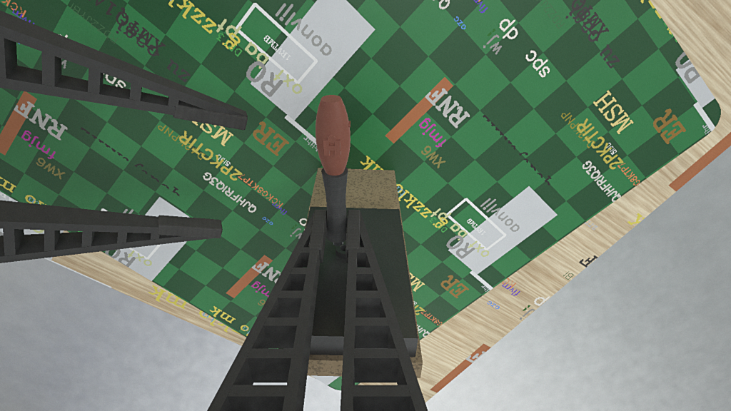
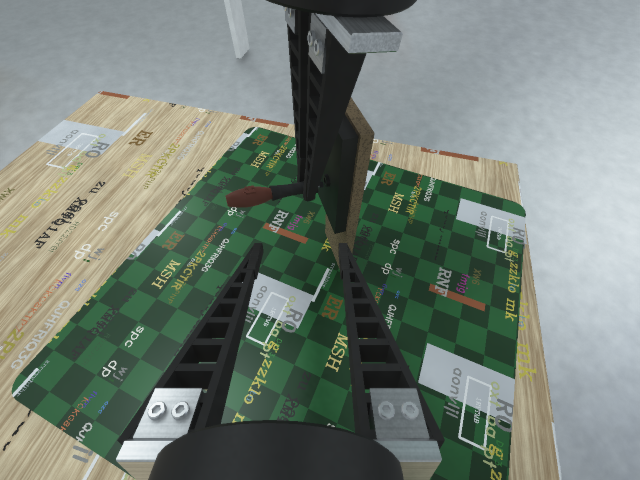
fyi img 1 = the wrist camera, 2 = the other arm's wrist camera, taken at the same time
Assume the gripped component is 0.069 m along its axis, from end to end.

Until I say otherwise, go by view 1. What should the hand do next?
Swing the gripped component's back end 2 degrees right and 6 degrees away from the camera, pivoting on its tip. Move the gripped component 3.5 mm right and 0.5 mm away from the camera. Then push it straight in.
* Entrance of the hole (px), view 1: (345, 247)
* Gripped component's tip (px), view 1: (338, 243)
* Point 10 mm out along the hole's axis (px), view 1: (346, 229)
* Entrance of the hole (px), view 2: (324, 180)
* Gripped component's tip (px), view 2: (322, 184)
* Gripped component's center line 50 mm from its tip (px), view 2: (254, 196)
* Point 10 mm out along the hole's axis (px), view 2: (311, 183)
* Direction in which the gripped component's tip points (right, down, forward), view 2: [0.94, -0.22, 0.28]
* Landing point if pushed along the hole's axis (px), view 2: (326, 183)
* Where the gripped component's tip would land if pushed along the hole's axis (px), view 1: (338, 248)
